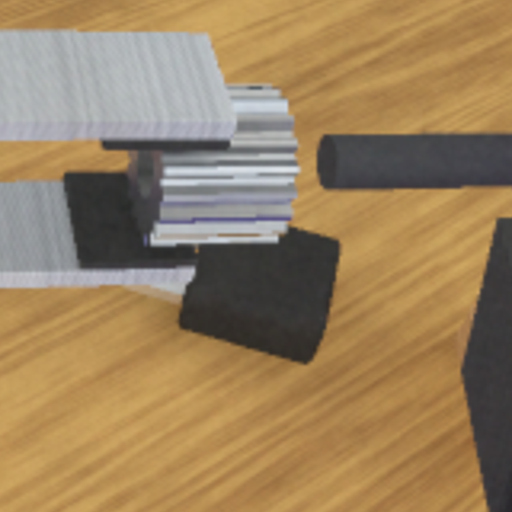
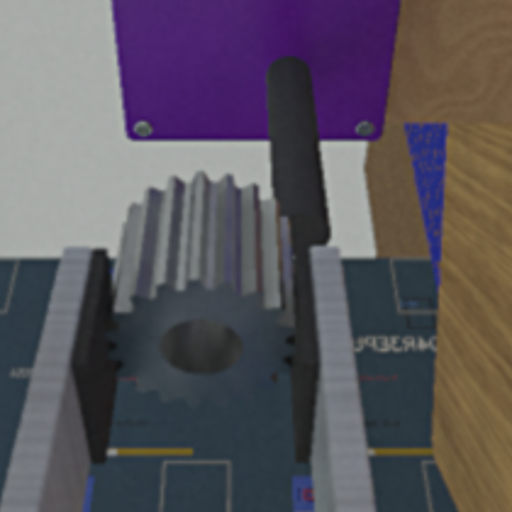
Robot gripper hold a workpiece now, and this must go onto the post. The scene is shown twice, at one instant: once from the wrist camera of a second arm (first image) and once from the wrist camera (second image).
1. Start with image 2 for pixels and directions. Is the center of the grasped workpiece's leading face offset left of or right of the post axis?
left
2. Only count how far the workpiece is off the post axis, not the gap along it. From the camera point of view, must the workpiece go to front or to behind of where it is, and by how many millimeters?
To behind, 19.2 mm
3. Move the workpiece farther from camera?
Yes
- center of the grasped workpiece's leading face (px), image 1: [271, 163]
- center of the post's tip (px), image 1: [326, 162]
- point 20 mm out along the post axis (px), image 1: [234, 163]
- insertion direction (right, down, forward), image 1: [0.97, -0.01, 0.26]
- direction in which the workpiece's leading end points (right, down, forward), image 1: [0.97, -0.01, 0.26]
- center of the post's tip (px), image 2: [302, 235]
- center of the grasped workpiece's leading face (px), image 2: [206, 238]
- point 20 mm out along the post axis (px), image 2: [309, 308]
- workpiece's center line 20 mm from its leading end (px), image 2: [202, 328]
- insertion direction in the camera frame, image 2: [0.00, -0.64, 0.77]
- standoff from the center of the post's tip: 21.3 mm
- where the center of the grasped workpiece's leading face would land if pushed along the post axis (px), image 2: [210, 161]
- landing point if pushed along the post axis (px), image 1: [379, 162]
